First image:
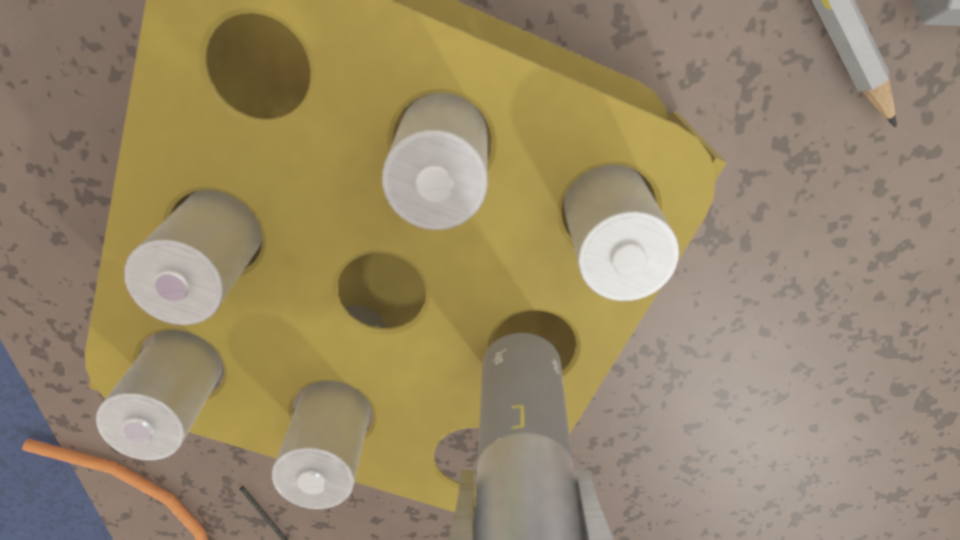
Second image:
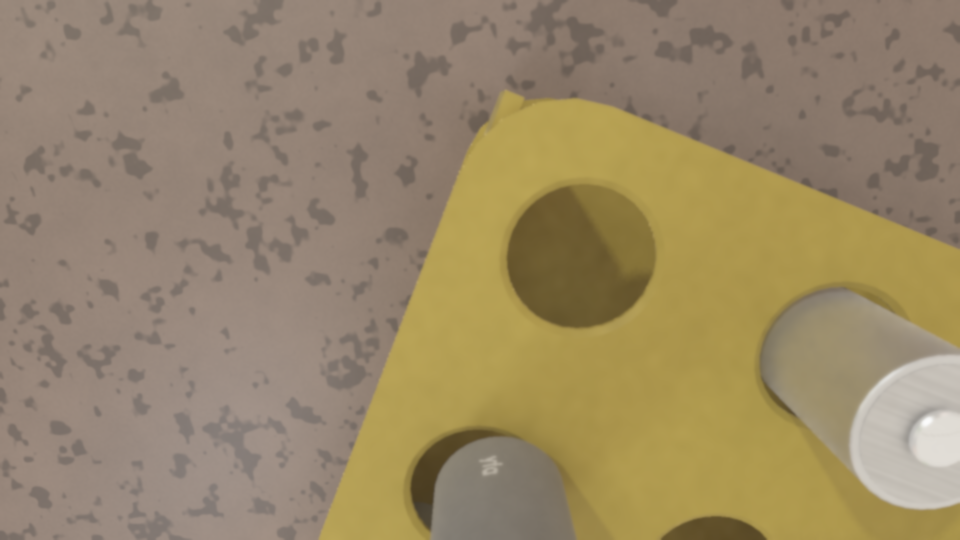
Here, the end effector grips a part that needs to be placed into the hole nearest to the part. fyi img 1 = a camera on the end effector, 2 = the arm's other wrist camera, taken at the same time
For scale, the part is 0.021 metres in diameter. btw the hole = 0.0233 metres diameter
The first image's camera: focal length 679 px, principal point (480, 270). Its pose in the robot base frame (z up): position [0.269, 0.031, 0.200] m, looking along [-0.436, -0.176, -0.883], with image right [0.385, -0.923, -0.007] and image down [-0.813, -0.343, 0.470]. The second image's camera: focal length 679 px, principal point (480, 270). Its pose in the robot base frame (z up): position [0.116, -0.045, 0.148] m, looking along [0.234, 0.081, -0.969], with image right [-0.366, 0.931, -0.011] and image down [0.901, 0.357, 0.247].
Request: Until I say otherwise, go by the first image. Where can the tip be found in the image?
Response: (521, 364)

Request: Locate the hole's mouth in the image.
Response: (533, 348)

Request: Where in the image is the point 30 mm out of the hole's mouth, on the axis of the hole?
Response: (542, 421)

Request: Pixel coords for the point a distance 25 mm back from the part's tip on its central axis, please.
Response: (523, 427)

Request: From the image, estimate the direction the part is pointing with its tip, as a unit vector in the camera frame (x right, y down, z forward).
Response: [0.03, -0.47, 0.88]

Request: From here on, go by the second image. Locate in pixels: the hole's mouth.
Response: (478, 494)

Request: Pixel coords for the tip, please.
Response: (499, 494)

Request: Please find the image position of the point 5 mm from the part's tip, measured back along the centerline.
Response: (500, 512)

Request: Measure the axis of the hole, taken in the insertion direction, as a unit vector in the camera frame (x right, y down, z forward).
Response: [0.01, -0.25, 0.97]

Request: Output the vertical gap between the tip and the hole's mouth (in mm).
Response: 4.2

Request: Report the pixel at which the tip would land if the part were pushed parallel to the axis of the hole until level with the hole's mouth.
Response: (498, 480)

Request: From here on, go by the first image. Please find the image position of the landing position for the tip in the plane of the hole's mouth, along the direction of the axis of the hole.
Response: (520, 355)

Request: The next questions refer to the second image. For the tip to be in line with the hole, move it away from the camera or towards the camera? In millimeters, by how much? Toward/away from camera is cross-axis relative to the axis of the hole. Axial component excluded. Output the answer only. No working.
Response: 2.6 mm away

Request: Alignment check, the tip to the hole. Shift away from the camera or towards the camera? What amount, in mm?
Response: 2.6 mm away

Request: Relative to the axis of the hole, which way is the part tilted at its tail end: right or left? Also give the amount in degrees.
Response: 2° right
